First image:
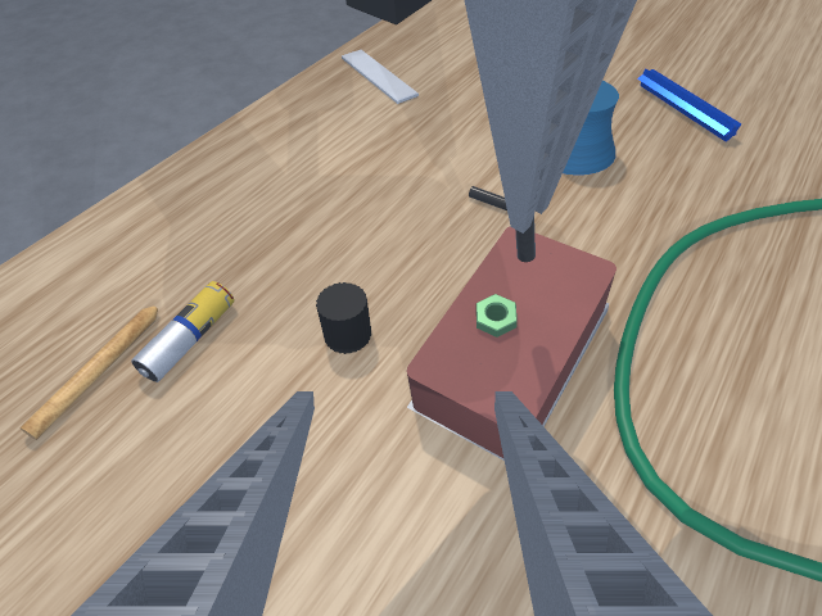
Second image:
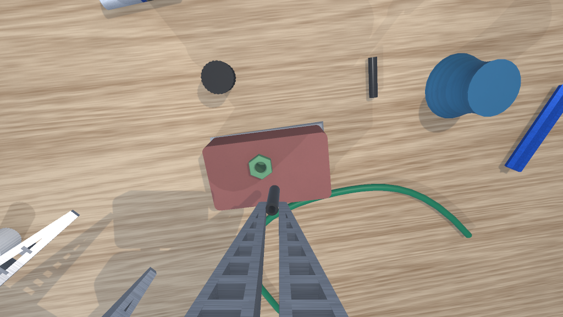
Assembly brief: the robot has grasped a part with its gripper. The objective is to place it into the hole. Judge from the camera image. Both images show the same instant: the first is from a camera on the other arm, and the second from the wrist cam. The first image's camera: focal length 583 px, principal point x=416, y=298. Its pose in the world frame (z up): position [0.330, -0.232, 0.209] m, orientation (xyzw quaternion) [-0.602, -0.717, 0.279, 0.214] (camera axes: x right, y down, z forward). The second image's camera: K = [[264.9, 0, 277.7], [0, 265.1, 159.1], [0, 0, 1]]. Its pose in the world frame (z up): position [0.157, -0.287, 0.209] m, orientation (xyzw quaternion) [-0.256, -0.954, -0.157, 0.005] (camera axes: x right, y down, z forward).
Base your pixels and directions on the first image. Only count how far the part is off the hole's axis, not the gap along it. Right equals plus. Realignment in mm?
-9.1 mm
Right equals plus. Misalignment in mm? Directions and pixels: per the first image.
9.1 mm
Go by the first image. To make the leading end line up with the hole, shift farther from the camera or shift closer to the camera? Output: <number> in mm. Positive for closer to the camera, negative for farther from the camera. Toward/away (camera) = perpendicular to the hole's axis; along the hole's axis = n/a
6.4
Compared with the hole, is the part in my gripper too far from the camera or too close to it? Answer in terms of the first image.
It's too far from the camera.
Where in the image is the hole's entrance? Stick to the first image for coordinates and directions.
x=496, y=311
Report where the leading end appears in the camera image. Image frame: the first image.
x=526, y=255
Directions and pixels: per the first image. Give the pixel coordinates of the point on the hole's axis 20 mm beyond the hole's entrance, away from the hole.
x=498, y=279
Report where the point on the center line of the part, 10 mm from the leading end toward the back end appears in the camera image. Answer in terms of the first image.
x=525, y=235
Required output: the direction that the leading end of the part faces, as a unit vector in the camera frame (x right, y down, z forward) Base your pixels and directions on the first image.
[0.18, 0.62, 0.76]
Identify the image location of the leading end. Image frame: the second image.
x=274, y=190
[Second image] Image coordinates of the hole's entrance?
x=260, y=167
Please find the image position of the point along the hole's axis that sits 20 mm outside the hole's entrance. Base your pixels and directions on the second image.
x=258, y=178
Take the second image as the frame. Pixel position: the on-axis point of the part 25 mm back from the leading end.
x=272, y=205
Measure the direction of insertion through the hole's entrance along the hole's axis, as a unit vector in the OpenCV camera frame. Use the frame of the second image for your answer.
[0.00, -0.31, 0.95]
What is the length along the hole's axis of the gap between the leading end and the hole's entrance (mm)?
26.6 mm
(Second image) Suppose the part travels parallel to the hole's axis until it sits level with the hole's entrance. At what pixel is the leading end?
x=275, y=174
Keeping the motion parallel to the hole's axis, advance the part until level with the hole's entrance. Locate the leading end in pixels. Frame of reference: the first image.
x=521, y=300
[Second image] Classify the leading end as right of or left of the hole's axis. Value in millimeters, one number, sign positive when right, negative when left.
10.6
